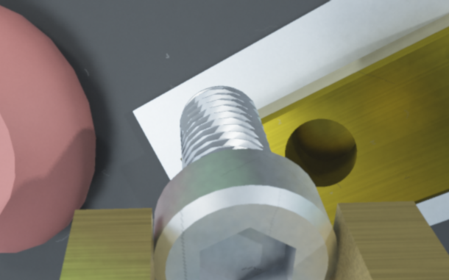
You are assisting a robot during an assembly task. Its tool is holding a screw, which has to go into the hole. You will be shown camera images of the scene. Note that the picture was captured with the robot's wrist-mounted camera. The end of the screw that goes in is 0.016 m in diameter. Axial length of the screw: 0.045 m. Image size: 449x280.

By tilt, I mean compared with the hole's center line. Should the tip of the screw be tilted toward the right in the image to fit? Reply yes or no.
yes

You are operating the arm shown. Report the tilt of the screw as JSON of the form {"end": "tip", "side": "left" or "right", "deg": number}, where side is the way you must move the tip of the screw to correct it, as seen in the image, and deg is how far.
{"end": "tip", "side": "right", "deg": 18.0}

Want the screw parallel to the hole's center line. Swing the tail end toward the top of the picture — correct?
yes

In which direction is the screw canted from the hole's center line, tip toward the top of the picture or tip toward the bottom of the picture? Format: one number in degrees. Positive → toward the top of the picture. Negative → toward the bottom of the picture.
+13.1

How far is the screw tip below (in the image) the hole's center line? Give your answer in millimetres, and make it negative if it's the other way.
-12

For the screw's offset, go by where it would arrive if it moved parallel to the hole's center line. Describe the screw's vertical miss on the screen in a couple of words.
Too far up

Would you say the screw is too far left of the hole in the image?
Yes
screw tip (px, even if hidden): (218, 121)
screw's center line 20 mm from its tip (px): (228, 174)
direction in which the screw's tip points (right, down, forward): [-0.02, -0.59, 0.81]
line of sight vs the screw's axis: 26.2 degrees
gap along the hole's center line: 28 mm
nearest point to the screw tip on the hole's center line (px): (310, 190)
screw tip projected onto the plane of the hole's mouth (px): (245, 97)
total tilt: 22.6 degrees
